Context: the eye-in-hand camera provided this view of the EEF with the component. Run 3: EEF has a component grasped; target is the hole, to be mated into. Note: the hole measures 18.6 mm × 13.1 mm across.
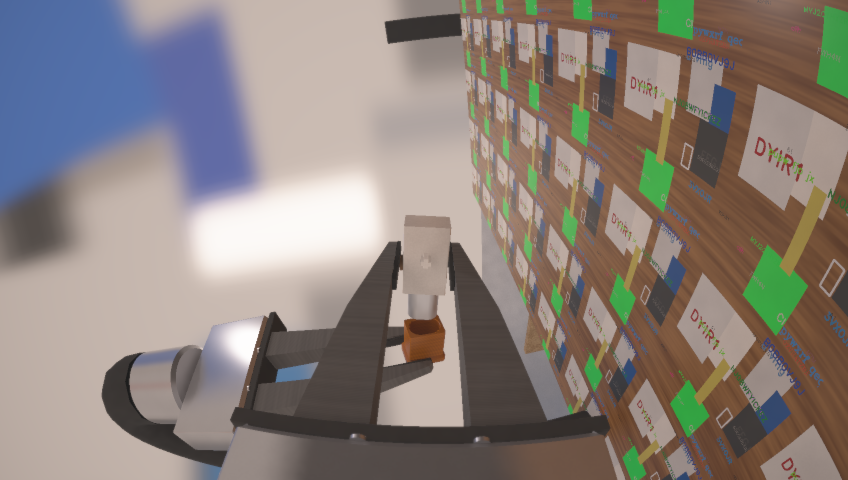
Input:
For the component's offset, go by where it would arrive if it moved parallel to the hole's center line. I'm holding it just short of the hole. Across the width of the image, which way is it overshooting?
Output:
To the left.
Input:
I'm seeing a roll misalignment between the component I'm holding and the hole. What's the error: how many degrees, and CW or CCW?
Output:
17° CW
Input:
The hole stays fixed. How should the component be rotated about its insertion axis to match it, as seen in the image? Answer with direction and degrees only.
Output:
counterclockwise 17 degrees
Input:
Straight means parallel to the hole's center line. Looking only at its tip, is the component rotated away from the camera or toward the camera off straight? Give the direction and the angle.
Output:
Toward the camera, 5°
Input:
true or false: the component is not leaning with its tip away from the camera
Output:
true
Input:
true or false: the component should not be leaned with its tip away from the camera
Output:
false
